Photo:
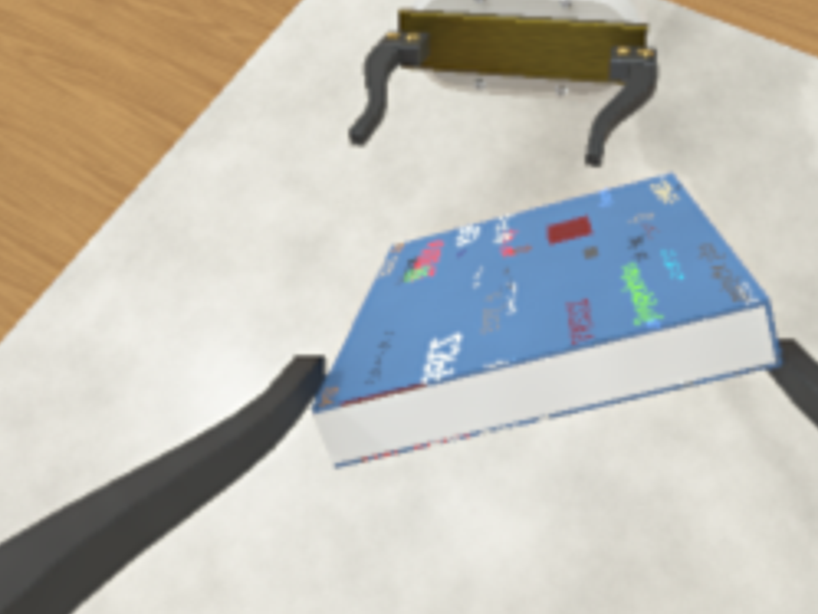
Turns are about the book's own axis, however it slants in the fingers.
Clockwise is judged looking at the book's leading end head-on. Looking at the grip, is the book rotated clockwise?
Yes
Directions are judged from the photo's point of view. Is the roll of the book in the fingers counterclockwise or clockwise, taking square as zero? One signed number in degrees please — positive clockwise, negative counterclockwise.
-12.7
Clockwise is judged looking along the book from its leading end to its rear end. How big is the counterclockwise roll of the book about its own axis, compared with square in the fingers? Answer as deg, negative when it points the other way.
-12.7
